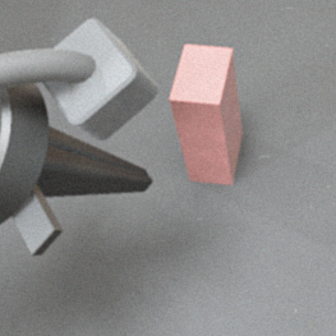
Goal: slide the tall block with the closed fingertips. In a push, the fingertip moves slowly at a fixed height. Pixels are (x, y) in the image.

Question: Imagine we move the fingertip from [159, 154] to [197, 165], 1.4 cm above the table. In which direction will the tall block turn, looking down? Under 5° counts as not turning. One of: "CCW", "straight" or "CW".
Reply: CCW
